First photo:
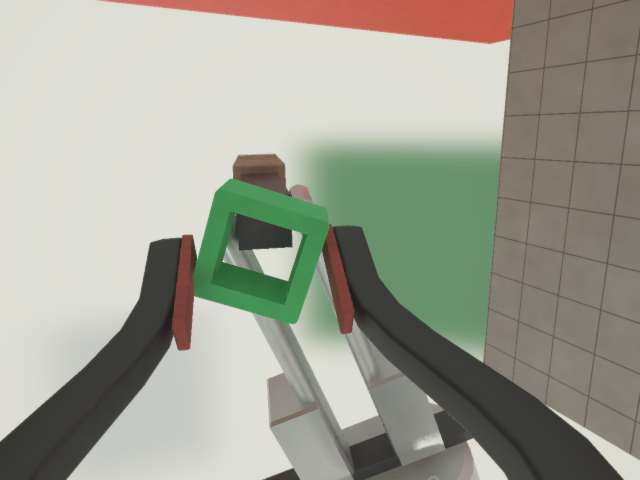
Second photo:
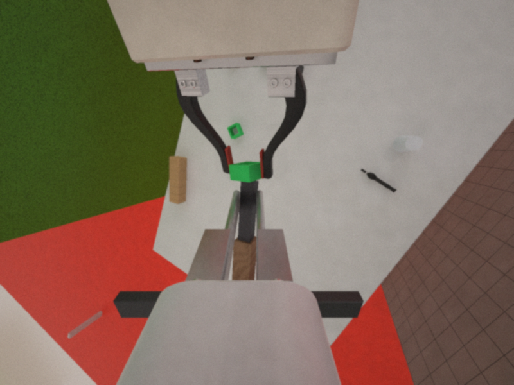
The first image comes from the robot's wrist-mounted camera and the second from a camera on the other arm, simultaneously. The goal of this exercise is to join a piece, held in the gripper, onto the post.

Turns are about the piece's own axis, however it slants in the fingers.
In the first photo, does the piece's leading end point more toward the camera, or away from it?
away
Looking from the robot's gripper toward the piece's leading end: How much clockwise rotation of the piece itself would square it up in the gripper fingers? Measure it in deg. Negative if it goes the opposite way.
-20
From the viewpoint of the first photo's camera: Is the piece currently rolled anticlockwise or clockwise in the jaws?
clockwise
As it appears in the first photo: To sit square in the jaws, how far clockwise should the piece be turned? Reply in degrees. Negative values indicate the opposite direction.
-20
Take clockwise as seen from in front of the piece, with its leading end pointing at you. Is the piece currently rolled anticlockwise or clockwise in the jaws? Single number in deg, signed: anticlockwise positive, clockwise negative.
20
